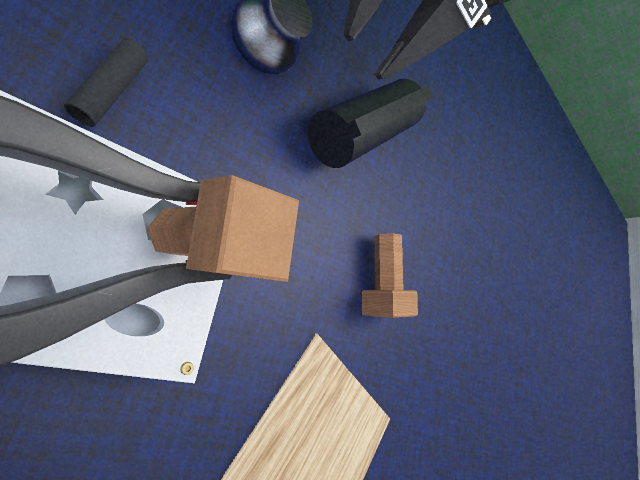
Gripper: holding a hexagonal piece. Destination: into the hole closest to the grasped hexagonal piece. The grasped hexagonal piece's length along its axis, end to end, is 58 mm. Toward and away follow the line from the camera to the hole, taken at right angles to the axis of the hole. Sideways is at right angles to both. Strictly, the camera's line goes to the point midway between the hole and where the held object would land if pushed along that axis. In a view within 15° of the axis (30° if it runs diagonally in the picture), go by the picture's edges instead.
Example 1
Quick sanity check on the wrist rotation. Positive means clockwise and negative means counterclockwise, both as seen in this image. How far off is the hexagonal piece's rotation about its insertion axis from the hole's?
-9.9°
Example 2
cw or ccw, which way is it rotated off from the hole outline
ccw
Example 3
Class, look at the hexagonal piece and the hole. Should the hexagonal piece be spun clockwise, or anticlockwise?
clockwise
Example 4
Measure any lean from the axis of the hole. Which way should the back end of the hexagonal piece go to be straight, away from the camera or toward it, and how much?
Toward the camera, 4.9 degrees.
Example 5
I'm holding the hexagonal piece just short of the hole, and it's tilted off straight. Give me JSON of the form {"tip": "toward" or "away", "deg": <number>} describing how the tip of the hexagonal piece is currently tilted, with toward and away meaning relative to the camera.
{"tip": "toward", "deg": 4.9}
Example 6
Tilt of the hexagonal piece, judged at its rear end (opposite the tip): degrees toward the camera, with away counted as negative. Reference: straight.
-4.9°
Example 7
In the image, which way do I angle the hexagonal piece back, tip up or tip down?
Tip down
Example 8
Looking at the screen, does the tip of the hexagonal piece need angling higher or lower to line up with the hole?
Lower
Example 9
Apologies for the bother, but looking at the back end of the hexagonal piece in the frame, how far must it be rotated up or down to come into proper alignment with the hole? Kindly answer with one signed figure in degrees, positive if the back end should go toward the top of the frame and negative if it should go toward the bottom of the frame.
+9.1°
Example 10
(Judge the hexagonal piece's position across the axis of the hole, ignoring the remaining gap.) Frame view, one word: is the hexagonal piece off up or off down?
down
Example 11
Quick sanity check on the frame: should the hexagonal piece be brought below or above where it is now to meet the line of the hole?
Above
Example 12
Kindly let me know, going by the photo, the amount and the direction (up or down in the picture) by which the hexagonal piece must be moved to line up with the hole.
Up, 3.9 mm
